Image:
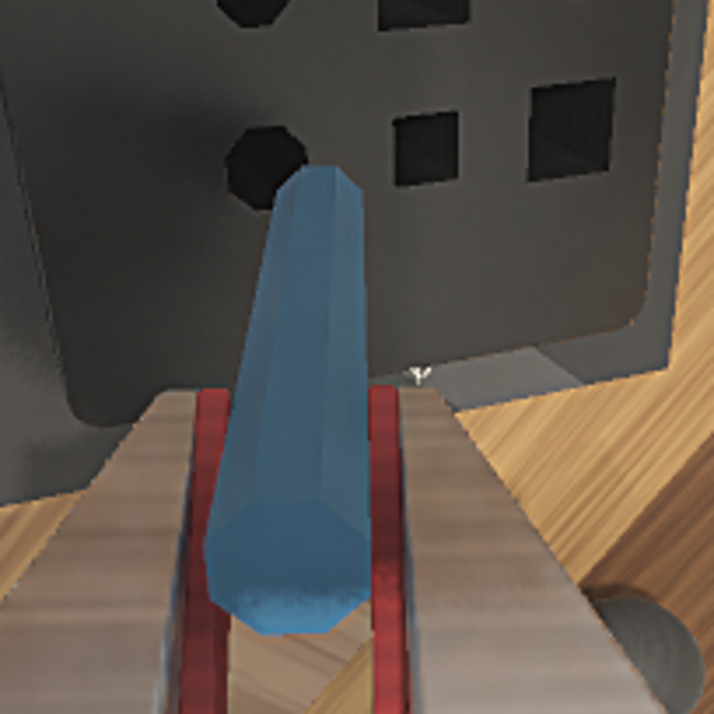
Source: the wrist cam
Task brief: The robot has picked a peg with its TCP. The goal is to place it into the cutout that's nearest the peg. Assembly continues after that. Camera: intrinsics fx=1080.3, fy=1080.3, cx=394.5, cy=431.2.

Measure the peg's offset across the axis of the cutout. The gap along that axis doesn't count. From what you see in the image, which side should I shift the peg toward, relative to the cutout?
The left
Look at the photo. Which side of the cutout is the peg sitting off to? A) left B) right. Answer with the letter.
B
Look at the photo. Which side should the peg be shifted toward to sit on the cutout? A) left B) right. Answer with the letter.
A
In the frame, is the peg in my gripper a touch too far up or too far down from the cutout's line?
down
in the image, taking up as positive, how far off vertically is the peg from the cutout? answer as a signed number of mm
-2 mm
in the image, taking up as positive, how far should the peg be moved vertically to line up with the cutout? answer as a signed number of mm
+2 mm
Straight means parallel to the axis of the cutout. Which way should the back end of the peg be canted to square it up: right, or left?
It should be canted right.
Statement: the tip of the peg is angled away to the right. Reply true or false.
true
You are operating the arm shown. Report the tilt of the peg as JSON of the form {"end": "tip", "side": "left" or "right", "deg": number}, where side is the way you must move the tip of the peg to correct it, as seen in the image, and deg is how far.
{"end": "tip", "side": "left", "deg": 19}
